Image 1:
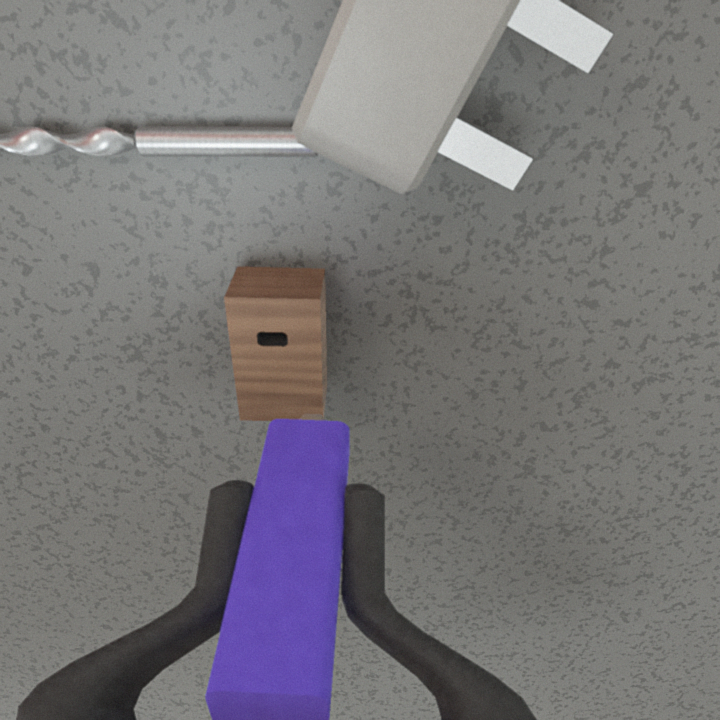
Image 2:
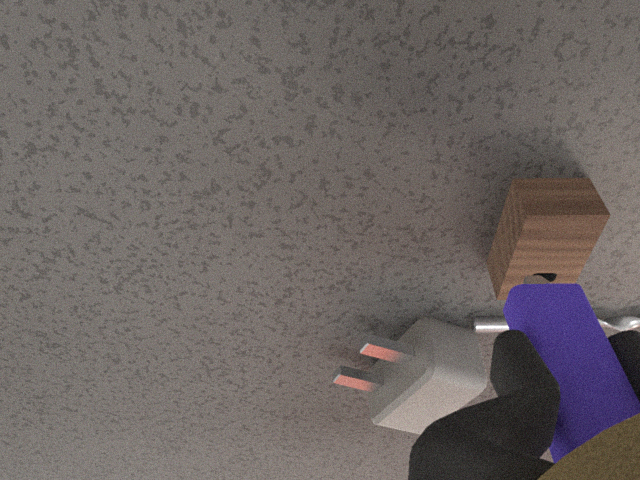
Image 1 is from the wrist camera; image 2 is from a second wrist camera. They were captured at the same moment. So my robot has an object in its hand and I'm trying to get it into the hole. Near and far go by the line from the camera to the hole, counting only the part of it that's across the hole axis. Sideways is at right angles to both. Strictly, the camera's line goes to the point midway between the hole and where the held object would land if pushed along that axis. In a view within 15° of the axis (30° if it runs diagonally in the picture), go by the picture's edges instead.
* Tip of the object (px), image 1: [313, 417]
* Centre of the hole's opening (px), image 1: [272, 339]
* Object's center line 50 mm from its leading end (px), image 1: [278, 647]
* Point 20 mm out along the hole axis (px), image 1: [257, 396]
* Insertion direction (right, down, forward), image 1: [0.02, -0.57, 0.82]
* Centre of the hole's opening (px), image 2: [543, 277]
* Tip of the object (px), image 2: [532, 278]
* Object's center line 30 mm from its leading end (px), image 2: [577, 388]
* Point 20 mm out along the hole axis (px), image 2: [566, 338]
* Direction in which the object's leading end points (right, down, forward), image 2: [0.00, -0.68, 0.73]
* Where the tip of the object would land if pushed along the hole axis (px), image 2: [520, 246]
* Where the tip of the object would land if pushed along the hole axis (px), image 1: [317, 386]
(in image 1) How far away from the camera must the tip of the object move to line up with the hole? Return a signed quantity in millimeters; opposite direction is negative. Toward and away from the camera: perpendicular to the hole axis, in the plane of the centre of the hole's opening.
-10.5
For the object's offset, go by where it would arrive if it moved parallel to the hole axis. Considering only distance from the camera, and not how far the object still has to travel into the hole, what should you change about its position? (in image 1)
Move it closer to the camera
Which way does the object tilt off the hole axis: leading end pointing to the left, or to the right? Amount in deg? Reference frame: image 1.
Right, 1°
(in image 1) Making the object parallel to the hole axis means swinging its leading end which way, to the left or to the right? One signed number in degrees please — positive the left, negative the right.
1
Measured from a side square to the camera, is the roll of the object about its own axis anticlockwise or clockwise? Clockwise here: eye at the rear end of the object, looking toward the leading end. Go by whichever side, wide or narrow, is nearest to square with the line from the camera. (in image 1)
Anticlockwise
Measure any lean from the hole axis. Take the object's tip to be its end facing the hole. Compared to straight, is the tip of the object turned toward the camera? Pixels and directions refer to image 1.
Yes
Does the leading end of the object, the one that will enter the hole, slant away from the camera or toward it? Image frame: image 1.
toward
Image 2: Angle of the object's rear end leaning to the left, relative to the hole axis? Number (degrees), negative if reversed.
-2
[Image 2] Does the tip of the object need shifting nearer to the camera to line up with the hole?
No
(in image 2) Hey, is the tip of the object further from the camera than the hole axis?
No
